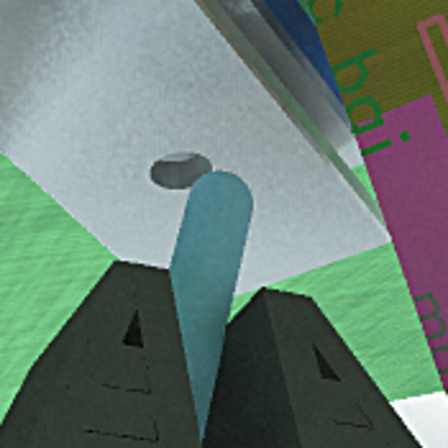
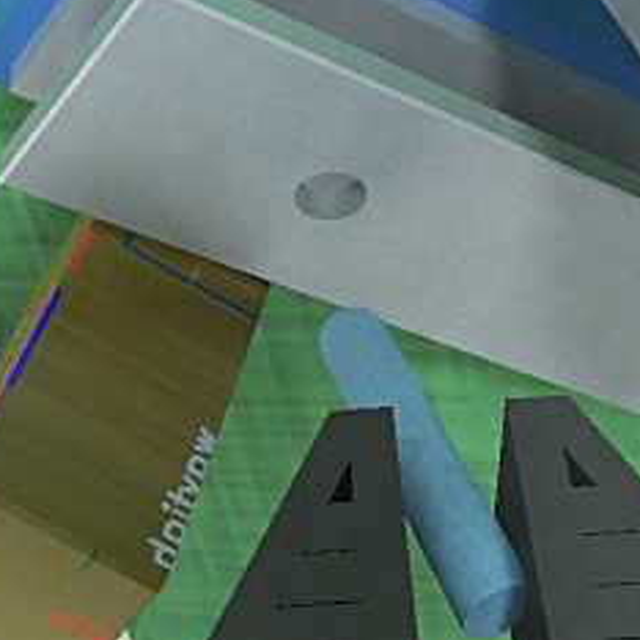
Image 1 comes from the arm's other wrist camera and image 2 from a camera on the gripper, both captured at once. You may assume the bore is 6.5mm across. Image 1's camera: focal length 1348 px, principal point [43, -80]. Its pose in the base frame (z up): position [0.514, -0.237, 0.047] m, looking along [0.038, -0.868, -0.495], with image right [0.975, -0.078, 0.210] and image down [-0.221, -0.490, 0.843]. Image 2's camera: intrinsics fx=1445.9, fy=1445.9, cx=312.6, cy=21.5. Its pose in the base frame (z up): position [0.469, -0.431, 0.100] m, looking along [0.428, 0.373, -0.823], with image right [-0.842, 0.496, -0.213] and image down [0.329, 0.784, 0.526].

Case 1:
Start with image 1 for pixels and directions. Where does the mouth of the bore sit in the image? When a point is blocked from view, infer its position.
[180, 171]
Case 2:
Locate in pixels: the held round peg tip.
[226, 179]
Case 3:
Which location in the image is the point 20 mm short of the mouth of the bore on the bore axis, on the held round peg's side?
[207, 351]
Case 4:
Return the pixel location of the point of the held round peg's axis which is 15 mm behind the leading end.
[193, 312]
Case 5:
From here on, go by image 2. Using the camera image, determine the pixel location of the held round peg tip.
[342, 317]
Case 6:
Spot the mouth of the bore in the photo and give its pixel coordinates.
[330, 196]
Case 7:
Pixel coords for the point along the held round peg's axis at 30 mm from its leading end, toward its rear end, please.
[499, 609]
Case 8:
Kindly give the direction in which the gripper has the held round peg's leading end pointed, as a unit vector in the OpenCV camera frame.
[-0.37, -0.56, 0.74]
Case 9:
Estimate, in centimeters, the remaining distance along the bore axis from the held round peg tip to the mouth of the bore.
0.68 cm
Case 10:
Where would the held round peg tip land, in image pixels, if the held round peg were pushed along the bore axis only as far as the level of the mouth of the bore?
[337, 256]
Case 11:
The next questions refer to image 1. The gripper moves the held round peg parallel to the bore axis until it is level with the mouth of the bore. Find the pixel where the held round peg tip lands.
[216, 121]
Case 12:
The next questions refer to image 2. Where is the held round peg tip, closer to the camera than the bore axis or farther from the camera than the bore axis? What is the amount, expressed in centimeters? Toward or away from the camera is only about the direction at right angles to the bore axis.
farther, 0.85 cm
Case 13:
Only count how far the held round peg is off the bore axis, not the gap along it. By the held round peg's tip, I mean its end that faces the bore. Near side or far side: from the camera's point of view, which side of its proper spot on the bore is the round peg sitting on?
Far side
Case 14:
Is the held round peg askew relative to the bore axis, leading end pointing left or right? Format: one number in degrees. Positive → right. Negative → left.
-19
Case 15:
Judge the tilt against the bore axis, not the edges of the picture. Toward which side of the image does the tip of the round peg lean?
Left
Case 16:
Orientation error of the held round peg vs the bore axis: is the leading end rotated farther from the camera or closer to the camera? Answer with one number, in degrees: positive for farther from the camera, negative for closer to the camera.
5
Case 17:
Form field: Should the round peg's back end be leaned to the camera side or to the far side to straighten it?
The back end should be leaned 5° to the far side.
